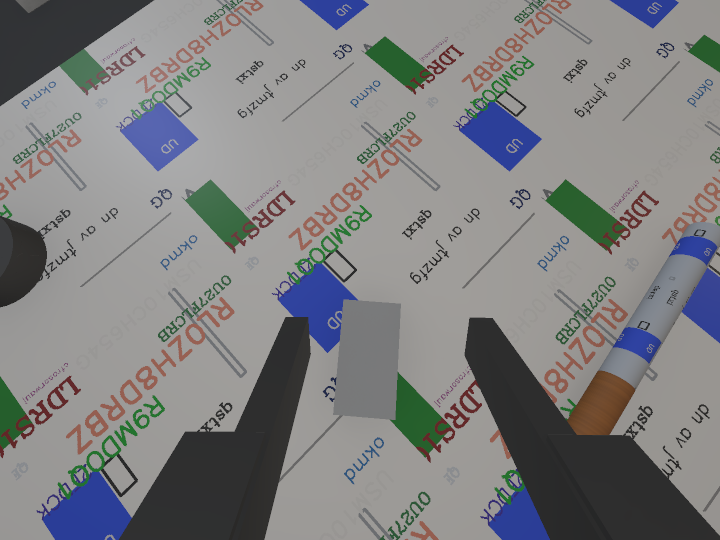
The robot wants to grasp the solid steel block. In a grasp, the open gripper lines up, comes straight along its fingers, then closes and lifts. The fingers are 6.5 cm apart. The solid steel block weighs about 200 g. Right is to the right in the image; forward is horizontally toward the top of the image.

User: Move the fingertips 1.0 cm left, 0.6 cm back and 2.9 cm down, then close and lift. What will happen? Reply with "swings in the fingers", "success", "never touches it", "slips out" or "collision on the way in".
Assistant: success
